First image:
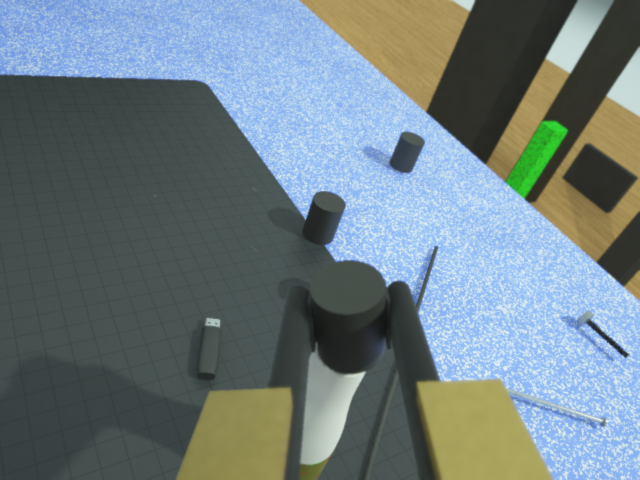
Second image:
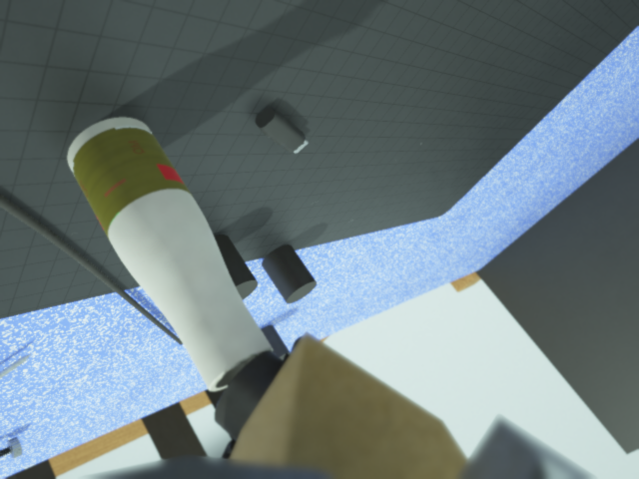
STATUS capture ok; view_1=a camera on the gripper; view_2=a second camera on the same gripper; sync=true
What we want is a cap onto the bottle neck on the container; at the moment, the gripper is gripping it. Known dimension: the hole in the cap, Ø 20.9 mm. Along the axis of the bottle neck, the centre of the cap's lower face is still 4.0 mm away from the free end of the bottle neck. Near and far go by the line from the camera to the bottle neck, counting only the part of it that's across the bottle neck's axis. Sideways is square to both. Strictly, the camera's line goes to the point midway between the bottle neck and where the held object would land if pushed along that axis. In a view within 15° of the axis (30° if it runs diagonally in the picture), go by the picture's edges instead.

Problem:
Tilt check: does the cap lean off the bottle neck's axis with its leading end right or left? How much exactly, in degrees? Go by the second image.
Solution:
18 deg left
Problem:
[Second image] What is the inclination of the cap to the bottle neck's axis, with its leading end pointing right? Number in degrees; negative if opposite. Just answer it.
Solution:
-18
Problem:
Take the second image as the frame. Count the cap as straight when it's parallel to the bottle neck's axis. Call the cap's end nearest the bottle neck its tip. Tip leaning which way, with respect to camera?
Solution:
Away from the camera.
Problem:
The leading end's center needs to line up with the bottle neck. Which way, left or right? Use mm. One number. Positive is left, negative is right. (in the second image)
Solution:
-2
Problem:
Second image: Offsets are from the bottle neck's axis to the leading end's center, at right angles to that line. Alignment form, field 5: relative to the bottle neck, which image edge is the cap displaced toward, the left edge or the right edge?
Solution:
Left edge
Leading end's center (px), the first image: (351, 346)
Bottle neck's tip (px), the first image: (343, 351)
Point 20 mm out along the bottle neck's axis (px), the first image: (361, 315)
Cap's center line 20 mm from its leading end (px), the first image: (348, 307)
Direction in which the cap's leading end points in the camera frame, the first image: [0.08, 0.76, 0.65]
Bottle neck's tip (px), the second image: (242, 370)
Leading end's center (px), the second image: (244, 386)
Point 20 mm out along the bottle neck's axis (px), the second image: (280, 435)
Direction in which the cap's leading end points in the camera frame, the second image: [-0.78, -0.51, 0.36]
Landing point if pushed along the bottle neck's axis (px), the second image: (237, 373)
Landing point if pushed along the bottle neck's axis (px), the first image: (347, 353)
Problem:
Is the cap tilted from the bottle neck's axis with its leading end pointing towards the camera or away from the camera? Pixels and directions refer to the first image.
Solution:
Away
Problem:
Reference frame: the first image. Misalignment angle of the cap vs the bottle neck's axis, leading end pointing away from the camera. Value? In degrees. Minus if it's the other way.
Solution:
+9
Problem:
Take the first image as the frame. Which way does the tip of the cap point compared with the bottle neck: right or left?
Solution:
Right
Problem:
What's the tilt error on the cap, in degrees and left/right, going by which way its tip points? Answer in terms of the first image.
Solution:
18° right
